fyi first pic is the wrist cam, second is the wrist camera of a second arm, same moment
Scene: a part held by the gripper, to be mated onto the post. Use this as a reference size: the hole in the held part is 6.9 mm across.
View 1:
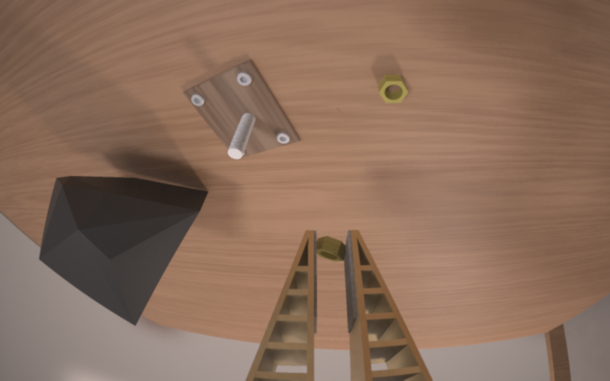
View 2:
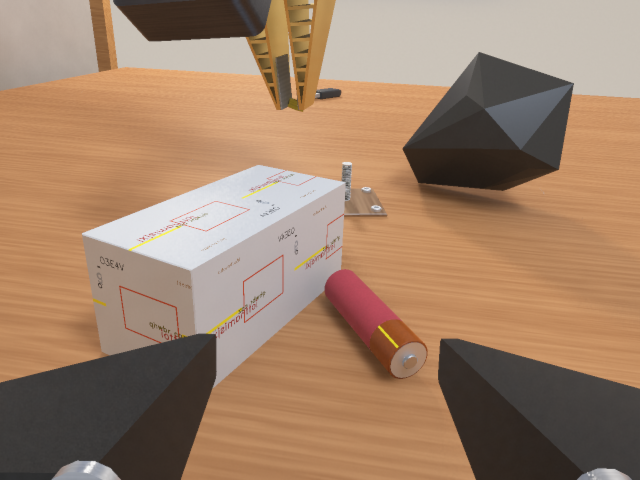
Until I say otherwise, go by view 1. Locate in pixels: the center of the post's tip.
(234, 154)
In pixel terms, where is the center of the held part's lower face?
(333, 242)
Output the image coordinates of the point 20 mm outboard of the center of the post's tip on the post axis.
(219, 195)
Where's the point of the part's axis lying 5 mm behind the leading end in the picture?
(328, 255)
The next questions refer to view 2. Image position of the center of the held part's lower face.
(295, 108)
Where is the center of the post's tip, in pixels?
(347, 163)
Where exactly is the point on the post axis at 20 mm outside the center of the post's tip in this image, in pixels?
(349, 128)
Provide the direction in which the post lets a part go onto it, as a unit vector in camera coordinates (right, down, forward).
[-0.04, 0.91, 0.41]
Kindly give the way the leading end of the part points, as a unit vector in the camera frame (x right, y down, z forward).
[-0.33, 0.89, 0.32]
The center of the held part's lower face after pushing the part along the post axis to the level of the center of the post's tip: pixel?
(294, 149)
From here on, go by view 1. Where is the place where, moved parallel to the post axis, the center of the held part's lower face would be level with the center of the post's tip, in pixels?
(336, 188)
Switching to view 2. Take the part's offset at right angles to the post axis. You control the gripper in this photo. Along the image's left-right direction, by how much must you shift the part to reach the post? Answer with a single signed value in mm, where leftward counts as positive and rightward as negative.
-31.8 mm
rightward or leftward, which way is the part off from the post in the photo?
leftward
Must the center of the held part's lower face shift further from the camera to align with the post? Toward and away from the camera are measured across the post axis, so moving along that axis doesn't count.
No
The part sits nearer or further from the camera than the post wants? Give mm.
Further, 27.4 mm.
